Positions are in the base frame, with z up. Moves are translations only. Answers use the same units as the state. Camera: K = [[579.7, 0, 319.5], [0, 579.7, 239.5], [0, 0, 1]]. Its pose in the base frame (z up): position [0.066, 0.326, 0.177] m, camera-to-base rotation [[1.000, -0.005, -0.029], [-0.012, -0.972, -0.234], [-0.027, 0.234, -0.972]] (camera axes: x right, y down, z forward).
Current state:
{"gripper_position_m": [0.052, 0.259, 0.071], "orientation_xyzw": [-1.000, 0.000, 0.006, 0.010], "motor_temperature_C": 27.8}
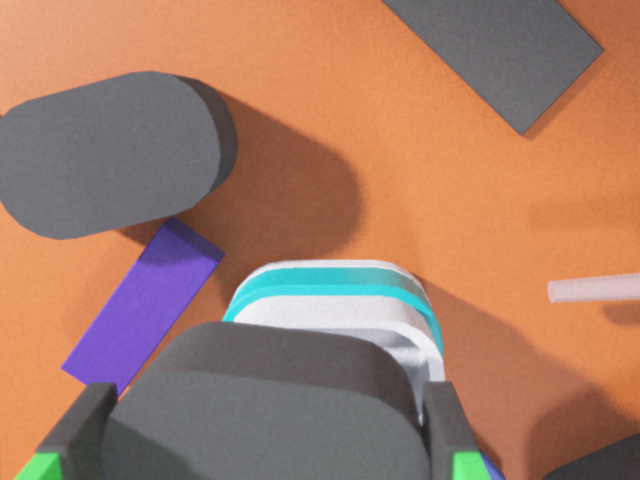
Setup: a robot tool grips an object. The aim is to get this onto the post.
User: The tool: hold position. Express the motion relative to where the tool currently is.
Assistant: [0.000, 0.000, 0.000]
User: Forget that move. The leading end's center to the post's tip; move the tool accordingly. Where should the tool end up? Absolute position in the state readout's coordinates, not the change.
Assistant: [0.063, 0.258, 0.060]
